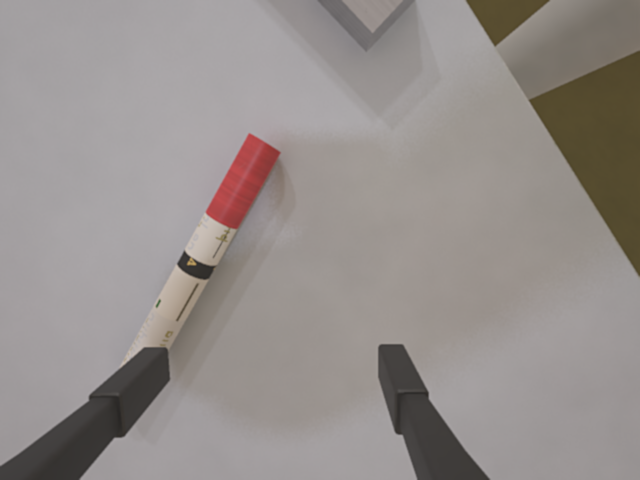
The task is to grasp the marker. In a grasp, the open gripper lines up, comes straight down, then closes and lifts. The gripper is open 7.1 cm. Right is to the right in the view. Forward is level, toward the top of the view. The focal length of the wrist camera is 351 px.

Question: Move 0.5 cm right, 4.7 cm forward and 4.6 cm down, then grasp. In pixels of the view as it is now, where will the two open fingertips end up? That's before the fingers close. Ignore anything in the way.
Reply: [218, 217] and [375, 214]

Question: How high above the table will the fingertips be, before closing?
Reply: 0.9 cm

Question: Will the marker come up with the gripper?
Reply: No
